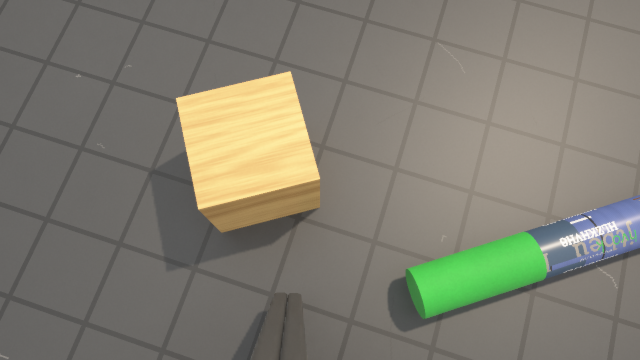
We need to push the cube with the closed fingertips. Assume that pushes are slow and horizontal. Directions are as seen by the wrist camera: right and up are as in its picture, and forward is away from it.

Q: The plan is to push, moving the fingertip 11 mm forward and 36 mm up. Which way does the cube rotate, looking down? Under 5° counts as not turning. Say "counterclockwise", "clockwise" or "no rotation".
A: counterclockwise

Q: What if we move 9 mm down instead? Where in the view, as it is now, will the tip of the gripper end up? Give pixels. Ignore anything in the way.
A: (287, 326)

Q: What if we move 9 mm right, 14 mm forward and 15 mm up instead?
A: (315, 242)

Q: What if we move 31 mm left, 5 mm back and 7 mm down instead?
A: (181, 324)
